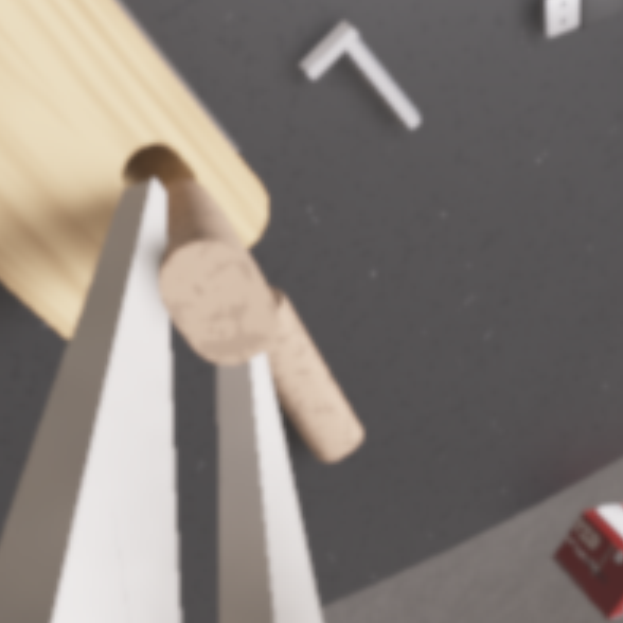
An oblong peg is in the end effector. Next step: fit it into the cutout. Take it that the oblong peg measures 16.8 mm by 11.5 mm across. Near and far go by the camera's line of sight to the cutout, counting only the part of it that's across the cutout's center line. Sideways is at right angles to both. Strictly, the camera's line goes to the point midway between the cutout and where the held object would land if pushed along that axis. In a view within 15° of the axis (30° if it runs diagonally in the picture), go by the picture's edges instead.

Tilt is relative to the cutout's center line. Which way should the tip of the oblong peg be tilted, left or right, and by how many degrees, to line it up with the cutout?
Left, 3 degrees

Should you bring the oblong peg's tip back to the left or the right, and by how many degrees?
The left, 3°

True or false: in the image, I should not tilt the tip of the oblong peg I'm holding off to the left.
False

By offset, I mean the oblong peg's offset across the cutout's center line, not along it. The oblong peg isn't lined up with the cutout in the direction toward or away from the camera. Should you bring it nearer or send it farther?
Nearer

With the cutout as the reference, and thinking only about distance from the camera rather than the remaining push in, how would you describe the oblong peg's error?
Further from the camera than the target

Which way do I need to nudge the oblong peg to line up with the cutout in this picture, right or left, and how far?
Left, 1.0 mm

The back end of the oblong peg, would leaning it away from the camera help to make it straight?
Yes
